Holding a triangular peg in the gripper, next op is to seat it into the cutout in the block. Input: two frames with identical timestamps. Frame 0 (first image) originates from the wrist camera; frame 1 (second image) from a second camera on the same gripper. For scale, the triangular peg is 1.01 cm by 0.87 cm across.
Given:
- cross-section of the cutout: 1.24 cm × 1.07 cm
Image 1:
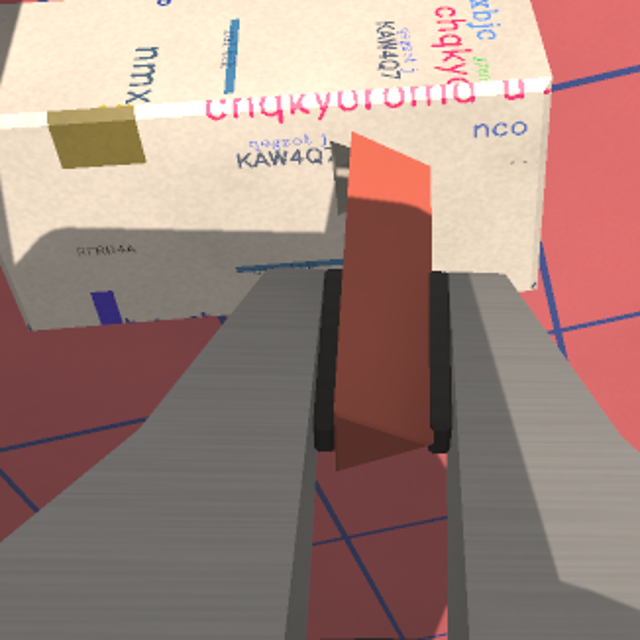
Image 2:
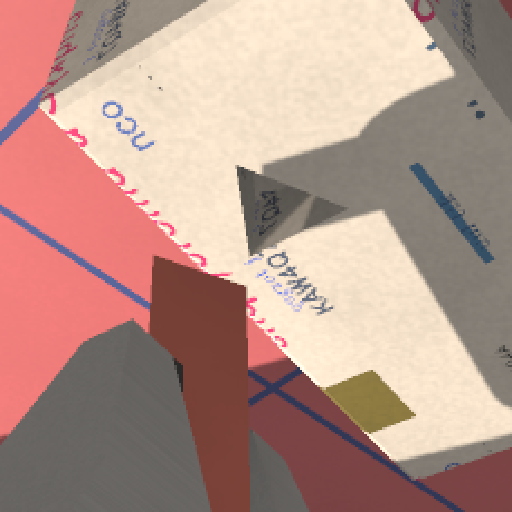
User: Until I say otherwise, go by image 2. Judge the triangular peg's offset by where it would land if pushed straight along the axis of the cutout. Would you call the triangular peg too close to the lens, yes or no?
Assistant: No

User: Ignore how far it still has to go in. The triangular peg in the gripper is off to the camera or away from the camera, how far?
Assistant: Away from the camera, 5 mm.
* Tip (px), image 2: x=188, y=287
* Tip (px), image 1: x=378, y=163
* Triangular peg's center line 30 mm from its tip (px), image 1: x=369, y=396

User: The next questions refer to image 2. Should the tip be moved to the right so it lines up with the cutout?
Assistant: Yes
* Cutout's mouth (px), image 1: x=363, y=177
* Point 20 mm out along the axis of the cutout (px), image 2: x=263, y=356

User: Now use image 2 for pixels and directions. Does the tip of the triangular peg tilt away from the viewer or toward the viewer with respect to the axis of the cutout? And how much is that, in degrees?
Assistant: Toward, 1°
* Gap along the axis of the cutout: 8 mm

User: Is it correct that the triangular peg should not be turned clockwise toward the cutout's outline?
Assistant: Yes

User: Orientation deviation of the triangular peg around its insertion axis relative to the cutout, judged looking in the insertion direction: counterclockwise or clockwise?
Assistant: clockwise
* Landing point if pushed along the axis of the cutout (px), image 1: x=374, y=118
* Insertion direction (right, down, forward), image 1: [-0.10, -0.67, 0.74]
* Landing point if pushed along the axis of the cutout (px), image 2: x=197, y=234
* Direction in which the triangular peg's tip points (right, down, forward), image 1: [-0.01, -0.71, 0.70]
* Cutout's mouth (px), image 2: x=277, y=211

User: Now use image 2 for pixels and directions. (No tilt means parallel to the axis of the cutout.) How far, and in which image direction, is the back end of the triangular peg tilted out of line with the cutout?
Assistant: 6° to the right
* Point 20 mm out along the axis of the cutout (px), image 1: x=371, y=301
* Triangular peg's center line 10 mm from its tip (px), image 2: x=185, y=364
